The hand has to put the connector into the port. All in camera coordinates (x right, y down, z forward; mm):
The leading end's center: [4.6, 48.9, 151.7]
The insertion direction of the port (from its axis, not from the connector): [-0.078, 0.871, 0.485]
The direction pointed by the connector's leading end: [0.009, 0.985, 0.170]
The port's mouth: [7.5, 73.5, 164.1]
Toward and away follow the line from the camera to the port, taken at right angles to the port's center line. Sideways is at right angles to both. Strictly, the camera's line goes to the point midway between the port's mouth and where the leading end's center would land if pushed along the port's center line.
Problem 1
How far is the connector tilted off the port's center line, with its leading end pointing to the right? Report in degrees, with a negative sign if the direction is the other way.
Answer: 8
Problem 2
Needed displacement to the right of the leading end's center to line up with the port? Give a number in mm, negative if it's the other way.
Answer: 5.2
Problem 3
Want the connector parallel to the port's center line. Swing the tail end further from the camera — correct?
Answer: No
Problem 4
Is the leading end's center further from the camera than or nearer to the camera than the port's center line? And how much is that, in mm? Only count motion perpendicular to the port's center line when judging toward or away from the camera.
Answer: 0.4 mm further
